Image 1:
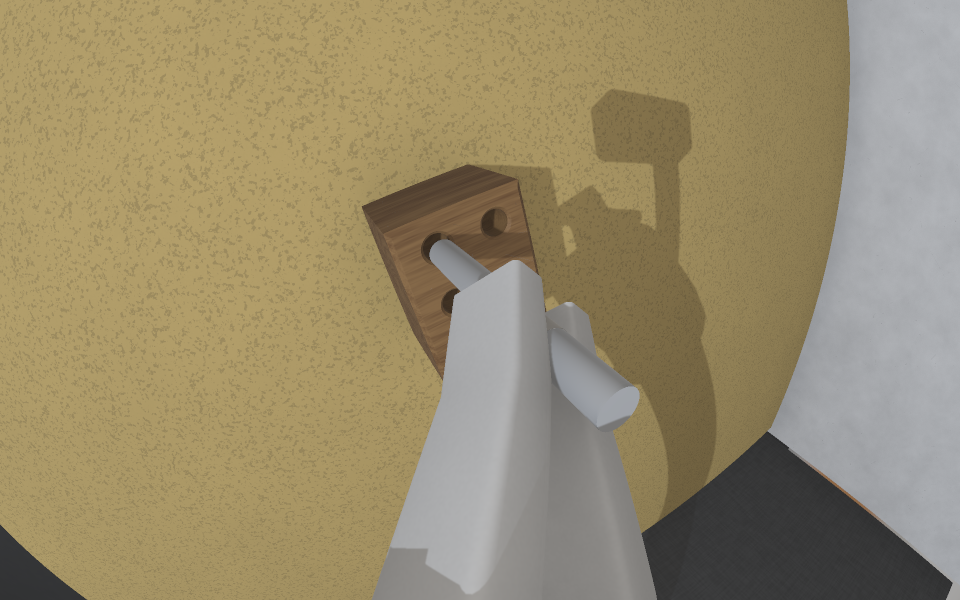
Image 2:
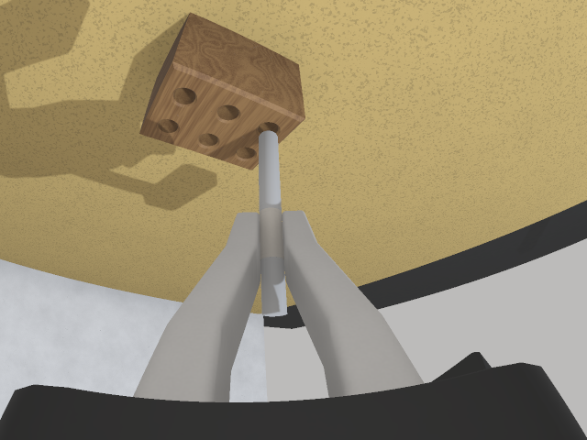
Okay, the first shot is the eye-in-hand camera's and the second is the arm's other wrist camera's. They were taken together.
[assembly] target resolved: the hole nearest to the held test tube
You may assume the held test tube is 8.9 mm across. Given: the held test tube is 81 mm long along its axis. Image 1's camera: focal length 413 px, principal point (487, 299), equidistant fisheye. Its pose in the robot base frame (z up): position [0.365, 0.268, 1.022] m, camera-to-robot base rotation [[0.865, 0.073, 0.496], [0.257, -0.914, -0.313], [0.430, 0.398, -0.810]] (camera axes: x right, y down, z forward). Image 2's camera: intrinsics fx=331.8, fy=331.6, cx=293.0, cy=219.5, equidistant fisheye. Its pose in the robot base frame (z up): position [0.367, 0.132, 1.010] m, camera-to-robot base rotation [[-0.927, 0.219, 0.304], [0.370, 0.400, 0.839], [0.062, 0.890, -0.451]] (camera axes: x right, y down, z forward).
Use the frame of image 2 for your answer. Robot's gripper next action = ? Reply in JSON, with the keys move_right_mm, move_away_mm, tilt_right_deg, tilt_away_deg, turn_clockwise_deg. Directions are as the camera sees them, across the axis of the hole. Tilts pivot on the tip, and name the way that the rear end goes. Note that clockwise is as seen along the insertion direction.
{"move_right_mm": 0.0, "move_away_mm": 0.1, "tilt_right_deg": 0, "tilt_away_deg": 0, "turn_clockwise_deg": 0}
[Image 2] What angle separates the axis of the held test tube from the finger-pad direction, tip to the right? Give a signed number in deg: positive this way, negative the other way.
0
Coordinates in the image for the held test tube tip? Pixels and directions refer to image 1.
(442, 252)
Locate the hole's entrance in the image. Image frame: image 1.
(438, 248)
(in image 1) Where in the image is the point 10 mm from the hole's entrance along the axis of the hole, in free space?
(449, 258)
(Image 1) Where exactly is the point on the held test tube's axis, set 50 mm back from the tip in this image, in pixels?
(523, 324)
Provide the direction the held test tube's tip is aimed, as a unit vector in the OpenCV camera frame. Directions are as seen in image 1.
[-0.43, -0.40, 0.81]
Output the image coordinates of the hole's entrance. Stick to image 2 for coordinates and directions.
(268, 130)
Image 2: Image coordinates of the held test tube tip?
(268, 136)
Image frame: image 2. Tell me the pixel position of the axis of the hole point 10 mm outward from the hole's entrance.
(268, 146)
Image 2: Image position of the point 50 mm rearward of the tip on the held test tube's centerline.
(271, 235)
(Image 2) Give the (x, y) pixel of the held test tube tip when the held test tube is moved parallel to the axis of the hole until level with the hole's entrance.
(268, 130)
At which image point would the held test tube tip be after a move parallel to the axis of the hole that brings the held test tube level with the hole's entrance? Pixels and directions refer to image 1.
(438, 248)
